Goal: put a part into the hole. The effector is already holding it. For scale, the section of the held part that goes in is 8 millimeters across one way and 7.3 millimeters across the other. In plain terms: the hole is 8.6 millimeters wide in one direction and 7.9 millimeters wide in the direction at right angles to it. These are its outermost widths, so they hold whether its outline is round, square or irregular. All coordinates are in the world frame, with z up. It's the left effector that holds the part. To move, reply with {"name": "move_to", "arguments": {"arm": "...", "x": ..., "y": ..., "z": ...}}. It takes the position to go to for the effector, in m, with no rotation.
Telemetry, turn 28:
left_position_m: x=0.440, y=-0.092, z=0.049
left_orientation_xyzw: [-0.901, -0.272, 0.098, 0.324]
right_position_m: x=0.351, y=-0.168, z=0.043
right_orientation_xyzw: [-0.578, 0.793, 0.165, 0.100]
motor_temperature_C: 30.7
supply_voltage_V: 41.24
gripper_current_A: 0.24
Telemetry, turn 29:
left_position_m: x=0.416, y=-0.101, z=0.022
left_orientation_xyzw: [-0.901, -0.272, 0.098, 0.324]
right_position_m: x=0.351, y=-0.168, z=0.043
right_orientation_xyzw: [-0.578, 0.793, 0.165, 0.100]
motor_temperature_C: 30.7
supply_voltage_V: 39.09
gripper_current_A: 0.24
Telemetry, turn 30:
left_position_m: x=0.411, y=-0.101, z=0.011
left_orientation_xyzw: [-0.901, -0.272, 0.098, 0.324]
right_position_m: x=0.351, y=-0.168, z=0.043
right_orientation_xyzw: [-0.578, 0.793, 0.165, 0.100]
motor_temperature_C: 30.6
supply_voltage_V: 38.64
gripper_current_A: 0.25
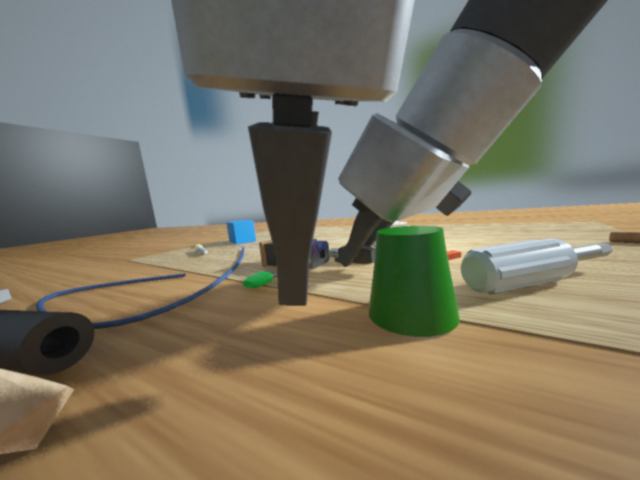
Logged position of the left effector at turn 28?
x=0.440, y=-0.092, z=0.049
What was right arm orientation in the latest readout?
[-0.578, 0.793, 0.165, 0.100]
